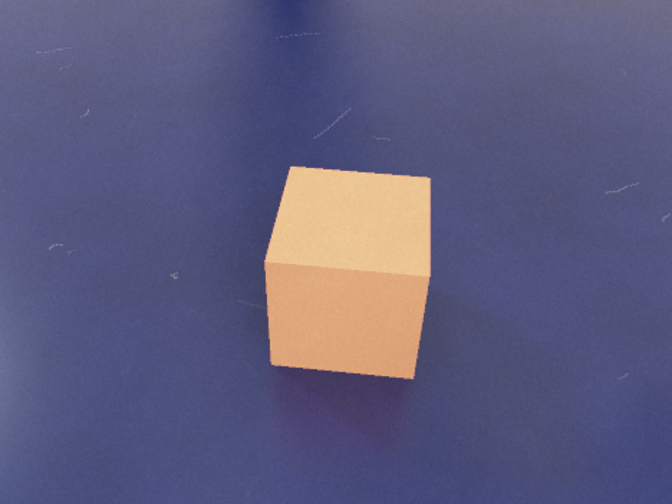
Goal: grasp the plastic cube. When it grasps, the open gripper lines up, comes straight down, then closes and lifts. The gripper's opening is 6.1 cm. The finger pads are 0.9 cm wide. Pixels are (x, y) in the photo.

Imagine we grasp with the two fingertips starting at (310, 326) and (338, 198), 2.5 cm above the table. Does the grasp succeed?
Yes.
